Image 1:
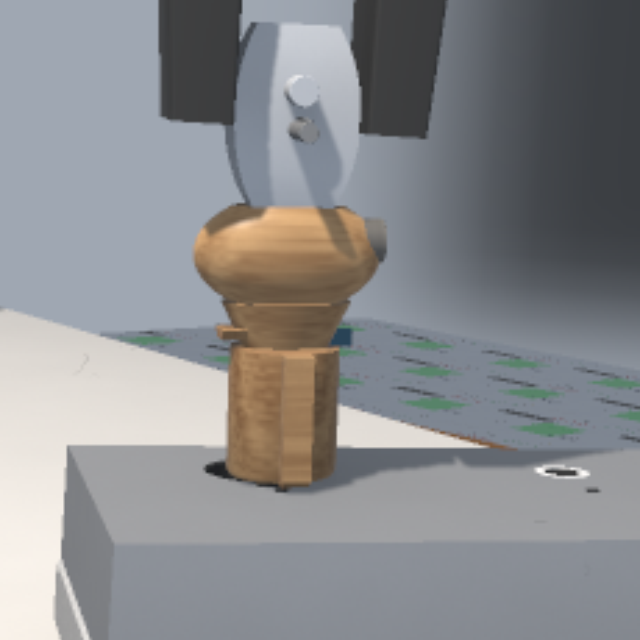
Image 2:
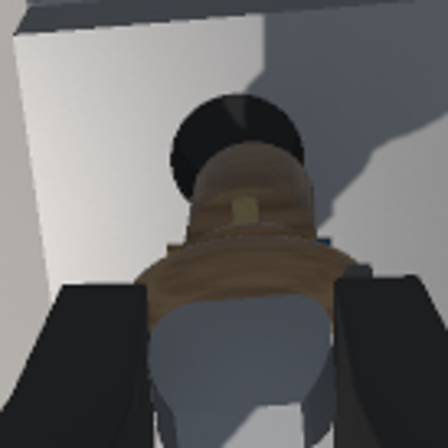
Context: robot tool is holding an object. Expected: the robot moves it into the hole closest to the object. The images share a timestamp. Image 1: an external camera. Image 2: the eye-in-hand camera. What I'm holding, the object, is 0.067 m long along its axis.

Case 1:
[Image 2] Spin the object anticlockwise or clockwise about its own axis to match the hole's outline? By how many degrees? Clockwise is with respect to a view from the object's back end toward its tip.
Clockwise, 1°

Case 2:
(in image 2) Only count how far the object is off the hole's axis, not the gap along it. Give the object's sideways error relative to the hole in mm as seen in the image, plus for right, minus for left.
+2 mm

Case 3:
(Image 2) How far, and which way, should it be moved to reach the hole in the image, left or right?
2 mm left

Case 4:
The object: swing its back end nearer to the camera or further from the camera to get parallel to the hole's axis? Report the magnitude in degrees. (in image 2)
Nearer, 1°

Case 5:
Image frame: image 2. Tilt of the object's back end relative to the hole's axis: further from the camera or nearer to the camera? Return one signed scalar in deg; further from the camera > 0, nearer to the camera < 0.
1

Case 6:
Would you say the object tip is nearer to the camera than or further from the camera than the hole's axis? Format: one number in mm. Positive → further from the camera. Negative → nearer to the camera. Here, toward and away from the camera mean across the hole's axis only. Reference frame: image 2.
5

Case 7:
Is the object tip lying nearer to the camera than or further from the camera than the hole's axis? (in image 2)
Further

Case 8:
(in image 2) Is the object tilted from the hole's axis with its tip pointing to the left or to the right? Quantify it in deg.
Right, 2°

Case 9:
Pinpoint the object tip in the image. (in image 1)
[280, 471]

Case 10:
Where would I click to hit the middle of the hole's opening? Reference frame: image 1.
[262, 470]

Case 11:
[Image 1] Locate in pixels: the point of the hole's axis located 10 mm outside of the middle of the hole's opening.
[267, 405]

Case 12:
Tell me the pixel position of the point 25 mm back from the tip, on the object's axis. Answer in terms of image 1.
[286, 306]

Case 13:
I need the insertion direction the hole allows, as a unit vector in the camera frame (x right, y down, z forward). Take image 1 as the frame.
[-0.08, 0.99, 0.08]

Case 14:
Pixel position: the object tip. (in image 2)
[253, 199]

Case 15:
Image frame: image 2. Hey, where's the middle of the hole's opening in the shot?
[237, 159]

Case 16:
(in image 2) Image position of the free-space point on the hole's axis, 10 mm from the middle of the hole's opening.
[238, 182]

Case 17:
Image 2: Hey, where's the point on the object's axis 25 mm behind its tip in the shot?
[249, 269]

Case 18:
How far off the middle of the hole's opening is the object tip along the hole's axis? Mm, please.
1 mm

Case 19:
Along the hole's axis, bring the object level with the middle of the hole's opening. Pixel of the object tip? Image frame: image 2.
[253, 197]

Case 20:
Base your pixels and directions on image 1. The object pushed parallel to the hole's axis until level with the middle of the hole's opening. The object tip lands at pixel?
[280, 478]
